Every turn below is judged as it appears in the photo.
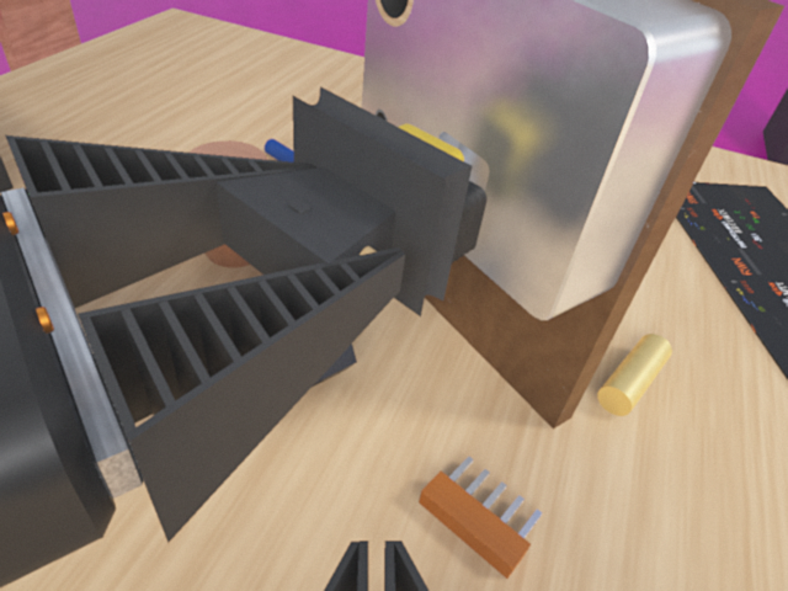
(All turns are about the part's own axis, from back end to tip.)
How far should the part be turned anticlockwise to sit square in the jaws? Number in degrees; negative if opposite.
0
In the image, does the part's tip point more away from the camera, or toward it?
Away
